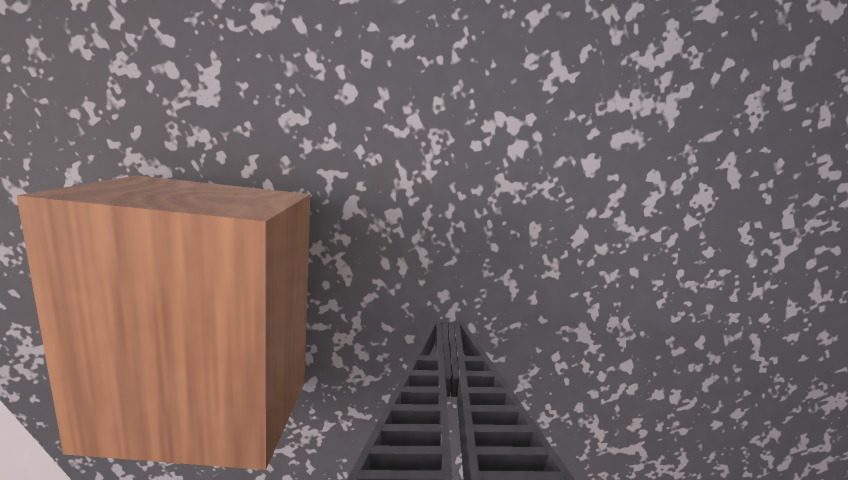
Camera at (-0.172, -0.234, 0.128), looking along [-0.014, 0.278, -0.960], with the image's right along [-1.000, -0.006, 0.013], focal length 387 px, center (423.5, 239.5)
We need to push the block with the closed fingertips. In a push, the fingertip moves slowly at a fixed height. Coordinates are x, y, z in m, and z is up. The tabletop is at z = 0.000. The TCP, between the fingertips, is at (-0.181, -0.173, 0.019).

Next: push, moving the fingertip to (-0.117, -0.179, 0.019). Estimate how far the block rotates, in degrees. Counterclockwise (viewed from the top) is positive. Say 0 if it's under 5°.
0

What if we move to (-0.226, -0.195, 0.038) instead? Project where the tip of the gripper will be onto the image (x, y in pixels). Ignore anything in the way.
(629, 289)

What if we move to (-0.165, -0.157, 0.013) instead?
(397, 363)

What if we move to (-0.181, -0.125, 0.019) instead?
(443, 453)

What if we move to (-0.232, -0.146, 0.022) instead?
(599, 408)
